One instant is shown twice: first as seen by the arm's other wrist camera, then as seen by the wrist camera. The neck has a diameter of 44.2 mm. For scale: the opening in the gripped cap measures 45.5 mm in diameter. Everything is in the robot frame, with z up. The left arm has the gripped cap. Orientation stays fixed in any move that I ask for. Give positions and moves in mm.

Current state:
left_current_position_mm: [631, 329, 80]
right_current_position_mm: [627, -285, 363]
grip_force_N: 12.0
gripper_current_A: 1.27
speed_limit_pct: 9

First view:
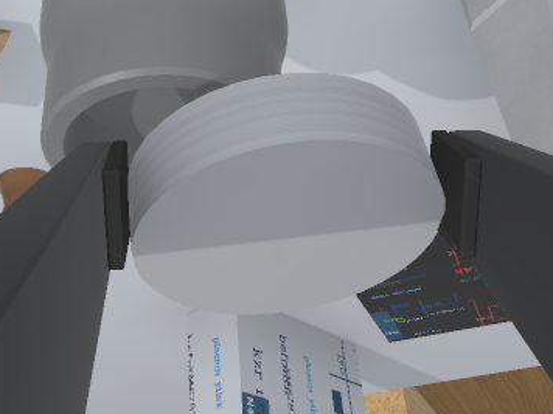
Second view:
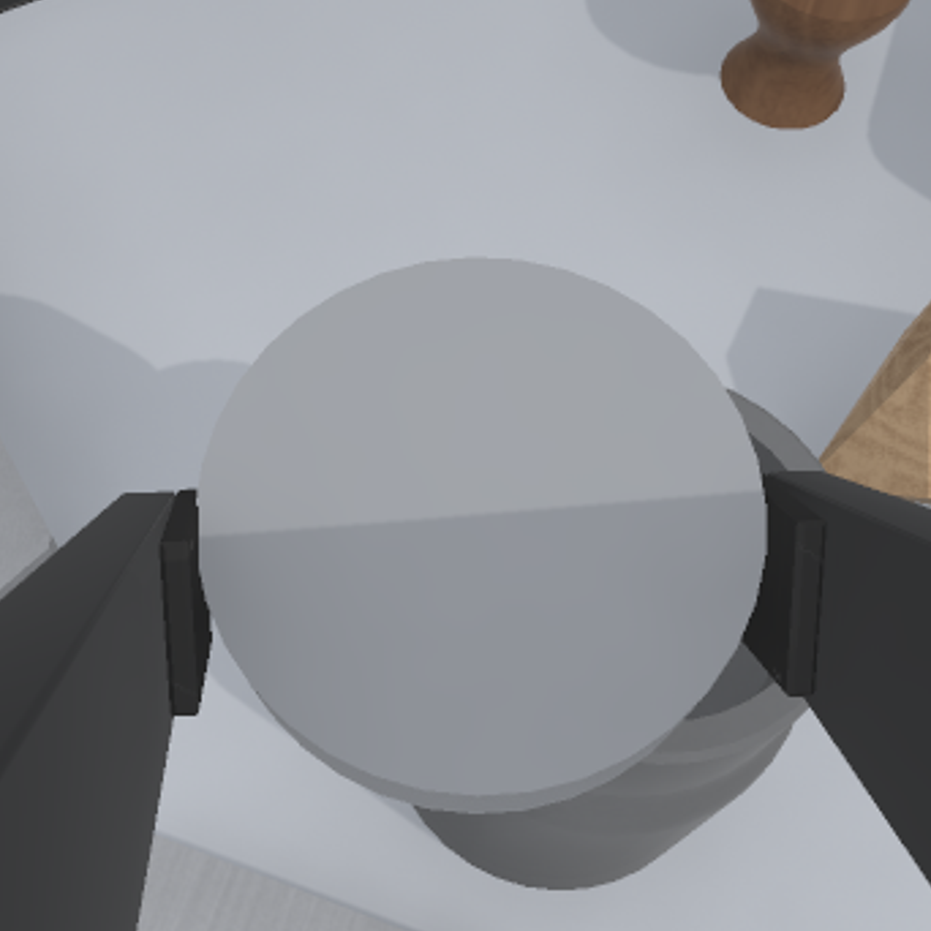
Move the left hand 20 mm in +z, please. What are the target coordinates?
[631, 329, 100]

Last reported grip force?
12.0 N
